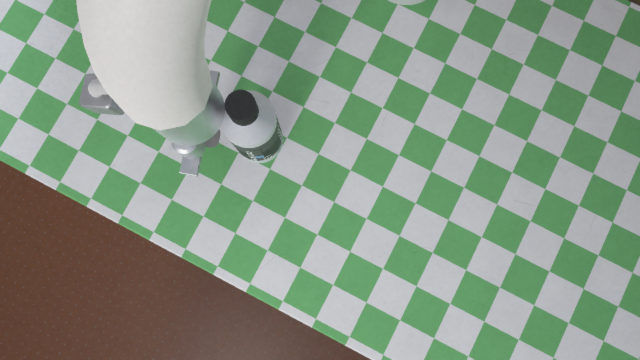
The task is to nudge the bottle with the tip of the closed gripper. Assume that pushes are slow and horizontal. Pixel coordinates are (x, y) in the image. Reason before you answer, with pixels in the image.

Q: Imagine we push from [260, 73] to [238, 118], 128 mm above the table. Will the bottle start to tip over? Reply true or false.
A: Center of mass: [252, 127]
The push is 128 mm up, and the edge of the base is 27 mm past the center of mass.
Tipping takes table friction over about 0.2, and most tables have more.
Answer: true
